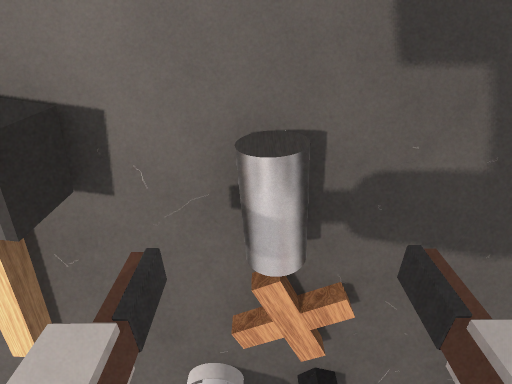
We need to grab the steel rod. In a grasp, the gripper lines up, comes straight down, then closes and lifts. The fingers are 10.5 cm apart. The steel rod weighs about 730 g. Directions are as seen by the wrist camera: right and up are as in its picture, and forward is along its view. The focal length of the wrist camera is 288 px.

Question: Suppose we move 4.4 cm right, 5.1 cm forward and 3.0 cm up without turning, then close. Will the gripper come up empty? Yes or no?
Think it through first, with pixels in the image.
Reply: Open fingertips: (260, 195) and (430, 192)
Their height above the table: 0.9 cm
Way in: a finger hits the steel rod at (260, 208).
Answer: Yes

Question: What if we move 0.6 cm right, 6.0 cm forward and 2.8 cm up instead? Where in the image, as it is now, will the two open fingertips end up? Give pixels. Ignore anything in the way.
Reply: (202, 197) and (364, 195)

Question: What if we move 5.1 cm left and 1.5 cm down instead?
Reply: (48, 297) and (285, 295)

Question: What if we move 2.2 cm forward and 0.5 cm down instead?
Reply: (177, 263) and (380, 261)
